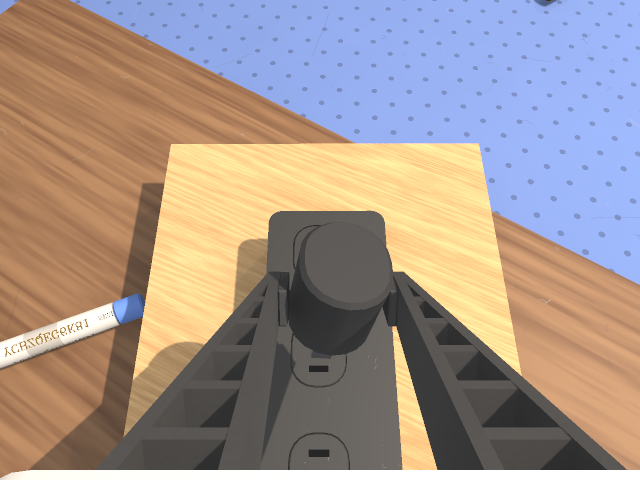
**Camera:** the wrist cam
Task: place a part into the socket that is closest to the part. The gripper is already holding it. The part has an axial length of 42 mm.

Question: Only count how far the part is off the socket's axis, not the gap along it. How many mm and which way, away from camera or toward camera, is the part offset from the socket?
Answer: 4.5 mm toward the camera.
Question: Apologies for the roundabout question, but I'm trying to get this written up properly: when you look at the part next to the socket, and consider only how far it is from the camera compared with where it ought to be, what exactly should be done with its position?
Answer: Move it farther from the camera
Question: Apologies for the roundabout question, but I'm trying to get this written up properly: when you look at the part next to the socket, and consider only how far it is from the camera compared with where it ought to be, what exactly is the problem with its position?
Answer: It's too close to the camera
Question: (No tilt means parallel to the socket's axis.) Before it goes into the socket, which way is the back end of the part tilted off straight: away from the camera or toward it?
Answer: The back end is tilted 12° away from the camera.
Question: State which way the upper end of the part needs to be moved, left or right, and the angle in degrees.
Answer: Left, 10 degrees
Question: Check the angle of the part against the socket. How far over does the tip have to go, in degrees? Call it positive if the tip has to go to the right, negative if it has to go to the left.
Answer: +10°
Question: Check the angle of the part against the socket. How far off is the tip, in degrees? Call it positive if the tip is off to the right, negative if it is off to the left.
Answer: -10°
